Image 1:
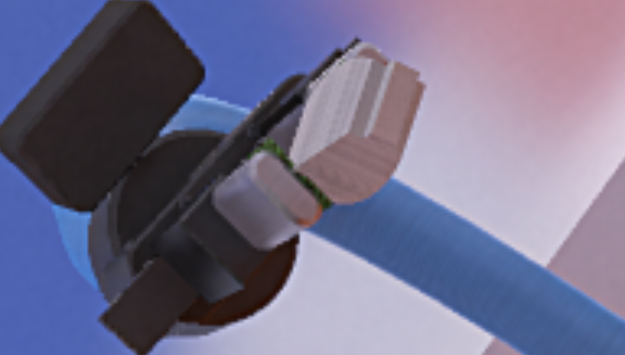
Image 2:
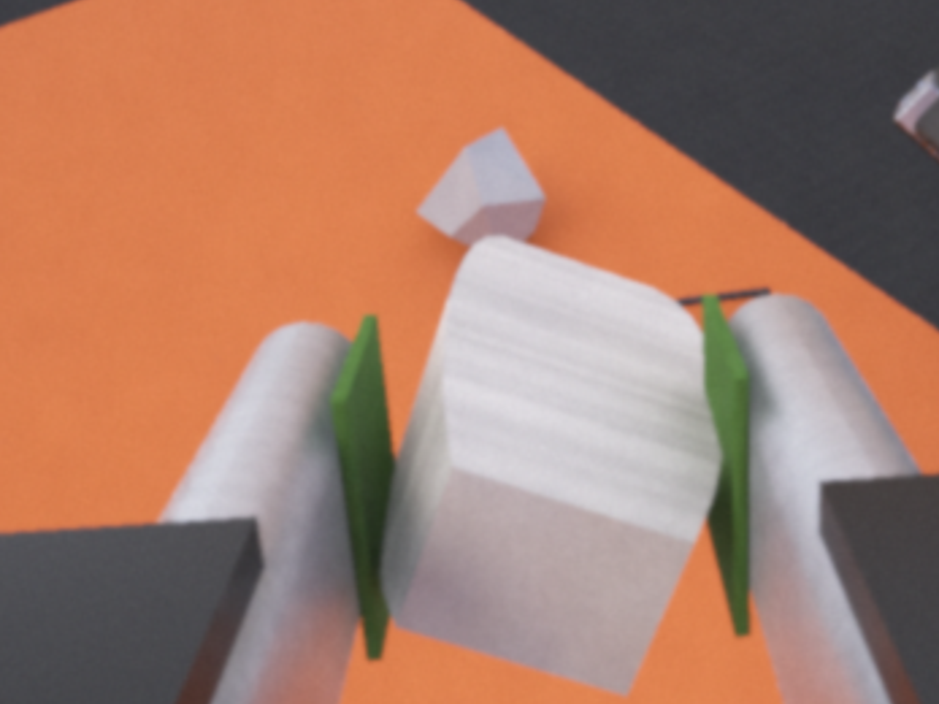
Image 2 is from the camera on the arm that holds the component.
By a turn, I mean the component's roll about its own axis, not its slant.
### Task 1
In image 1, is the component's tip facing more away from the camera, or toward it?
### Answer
toward
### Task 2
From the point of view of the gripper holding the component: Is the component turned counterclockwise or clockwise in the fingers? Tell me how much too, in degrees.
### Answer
clockwise, 23°
